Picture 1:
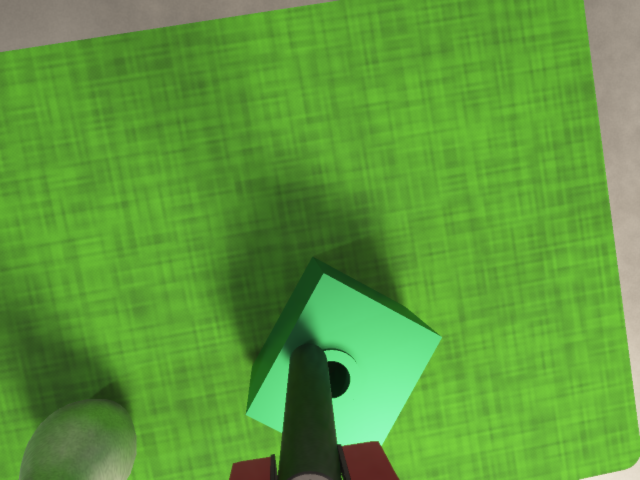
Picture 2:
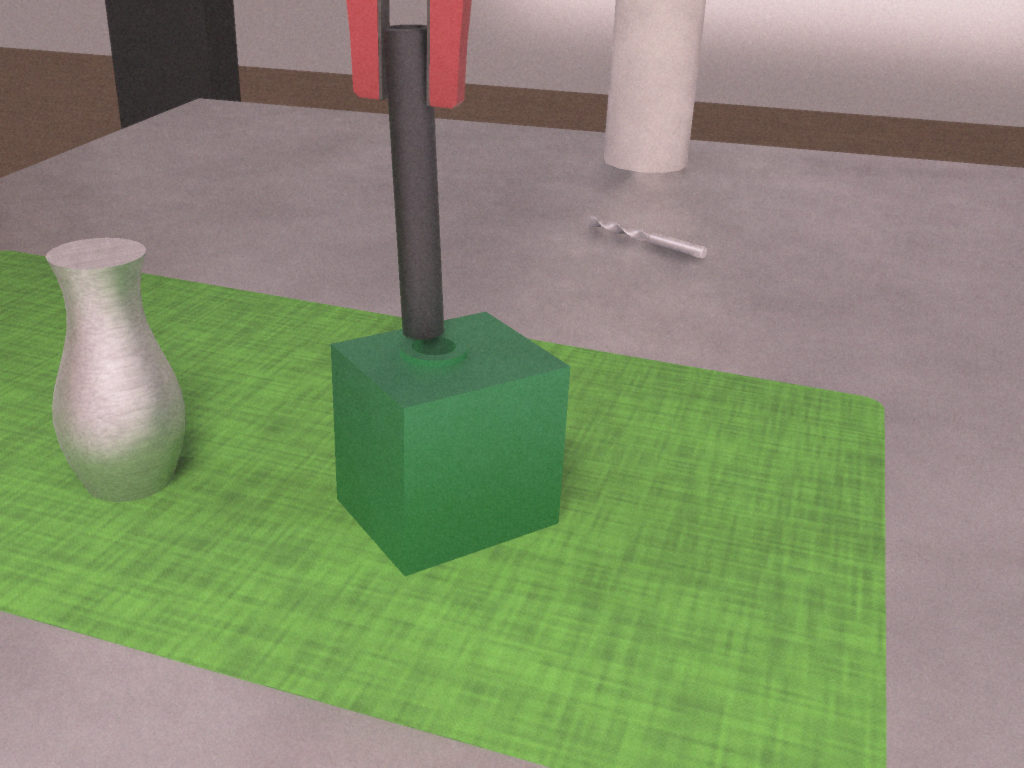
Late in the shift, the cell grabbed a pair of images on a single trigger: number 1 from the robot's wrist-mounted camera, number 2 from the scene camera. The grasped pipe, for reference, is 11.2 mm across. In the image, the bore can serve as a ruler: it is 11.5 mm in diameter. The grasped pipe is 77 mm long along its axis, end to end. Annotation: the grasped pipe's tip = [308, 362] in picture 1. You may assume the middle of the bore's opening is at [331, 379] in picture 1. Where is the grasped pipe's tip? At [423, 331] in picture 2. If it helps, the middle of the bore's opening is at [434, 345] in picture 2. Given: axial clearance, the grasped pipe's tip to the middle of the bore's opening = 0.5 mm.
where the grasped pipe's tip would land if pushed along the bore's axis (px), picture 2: [423, 332]
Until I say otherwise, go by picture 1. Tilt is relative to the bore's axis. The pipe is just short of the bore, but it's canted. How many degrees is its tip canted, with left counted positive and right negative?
-3°
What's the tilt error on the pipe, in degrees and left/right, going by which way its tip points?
3° right
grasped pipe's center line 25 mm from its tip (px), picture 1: [308, 391]
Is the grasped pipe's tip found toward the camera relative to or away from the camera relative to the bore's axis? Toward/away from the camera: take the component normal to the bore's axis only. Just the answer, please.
toward
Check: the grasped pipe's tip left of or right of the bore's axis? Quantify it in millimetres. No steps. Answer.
5 mm left
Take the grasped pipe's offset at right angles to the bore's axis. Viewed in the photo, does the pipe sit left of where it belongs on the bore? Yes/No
Yes
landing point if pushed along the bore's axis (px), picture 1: [308, 361]
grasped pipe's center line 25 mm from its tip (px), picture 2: [418, 241]
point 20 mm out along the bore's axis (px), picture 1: [339, 404]
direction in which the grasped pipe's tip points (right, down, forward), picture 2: [0.01, 0.90, 0.43]
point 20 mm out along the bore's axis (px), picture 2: [434, 273]
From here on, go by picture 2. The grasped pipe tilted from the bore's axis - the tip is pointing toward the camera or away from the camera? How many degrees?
1° toward
